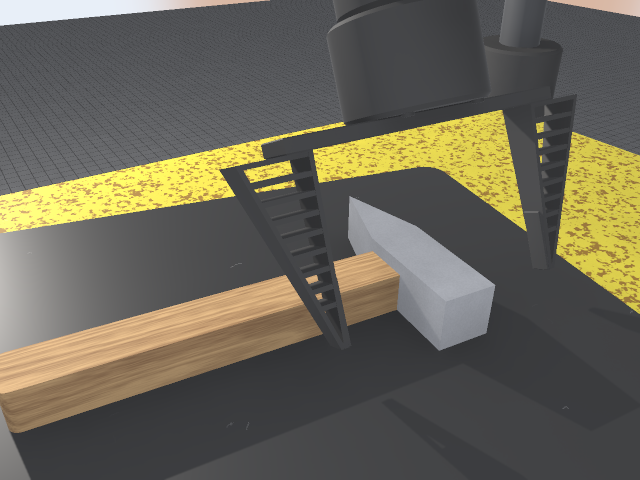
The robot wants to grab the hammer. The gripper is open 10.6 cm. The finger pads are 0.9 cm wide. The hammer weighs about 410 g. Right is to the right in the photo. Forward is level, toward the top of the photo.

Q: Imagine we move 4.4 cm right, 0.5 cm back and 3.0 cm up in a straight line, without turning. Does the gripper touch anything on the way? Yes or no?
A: No
